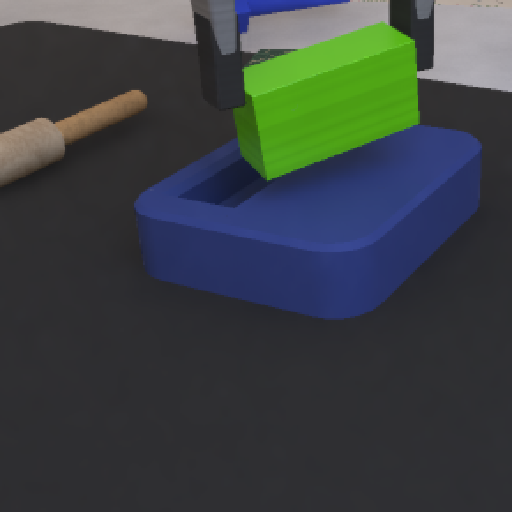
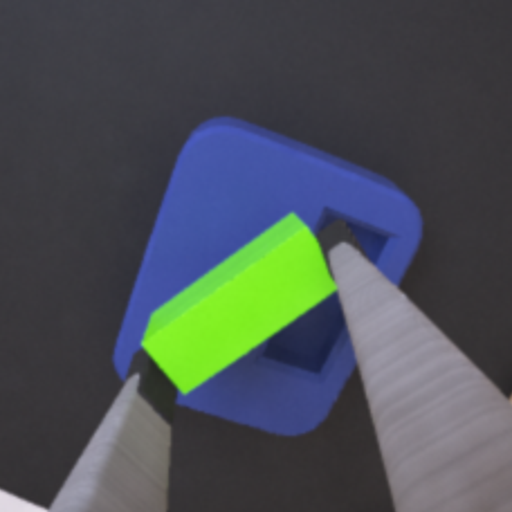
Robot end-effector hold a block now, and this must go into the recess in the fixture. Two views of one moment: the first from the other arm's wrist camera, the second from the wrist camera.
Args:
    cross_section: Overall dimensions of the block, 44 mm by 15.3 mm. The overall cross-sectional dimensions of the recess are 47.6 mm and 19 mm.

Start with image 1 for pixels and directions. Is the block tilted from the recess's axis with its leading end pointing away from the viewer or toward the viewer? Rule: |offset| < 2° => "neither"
Away
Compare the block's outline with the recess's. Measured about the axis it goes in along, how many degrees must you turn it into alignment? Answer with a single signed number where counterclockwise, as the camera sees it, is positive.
+33 degrees
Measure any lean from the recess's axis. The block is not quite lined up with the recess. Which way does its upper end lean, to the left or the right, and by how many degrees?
To the left, 5°
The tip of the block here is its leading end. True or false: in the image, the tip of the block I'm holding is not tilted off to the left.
True
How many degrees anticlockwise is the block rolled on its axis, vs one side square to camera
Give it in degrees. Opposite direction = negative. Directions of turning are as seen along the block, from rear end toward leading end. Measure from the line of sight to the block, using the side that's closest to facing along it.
+25
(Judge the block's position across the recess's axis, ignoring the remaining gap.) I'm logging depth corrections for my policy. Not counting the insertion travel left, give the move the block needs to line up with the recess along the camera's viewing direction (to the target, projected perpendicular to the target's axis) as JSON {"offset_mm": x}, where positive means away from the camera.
{"offset_mm": 14.6}
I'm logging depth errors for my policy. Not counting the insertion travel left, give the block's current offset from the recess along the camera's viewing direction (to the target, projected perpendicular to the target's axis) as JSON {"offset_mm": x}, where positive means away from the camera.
{"offset_mm": -14.6}
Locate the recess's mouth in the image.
(251, 166)
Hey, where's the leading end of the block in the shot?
(330, 140)
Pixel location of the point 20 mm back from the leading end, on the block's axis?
(321, 66)
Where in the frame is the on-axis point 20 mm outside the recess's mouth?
(245, 94)
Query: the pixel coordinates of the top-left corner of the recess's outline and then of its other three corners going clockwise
(172, 192), (268, 134), (324, 143), (232, 203)
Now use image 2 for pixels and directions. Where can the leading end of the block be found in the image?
(238, 287)
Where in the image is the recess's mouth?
(324, 302)
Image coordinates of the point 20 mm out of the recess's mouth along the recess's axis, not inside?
(334, 338)
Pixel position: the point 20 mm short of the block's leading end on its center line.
(242, 311)
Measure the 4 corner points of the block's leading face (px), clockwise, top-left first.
(152, 313), (292, 212), (326, 260), (188, 357)
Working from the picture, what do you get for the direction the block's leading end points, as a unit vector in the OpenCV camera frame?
[-0.05, -0.25, 0.97]
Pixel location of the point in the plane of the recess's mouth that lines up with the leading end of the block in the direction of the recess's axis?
(239, 269)
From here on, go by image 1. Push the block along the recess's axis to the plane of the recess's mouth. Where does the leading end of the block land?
(332, 181)
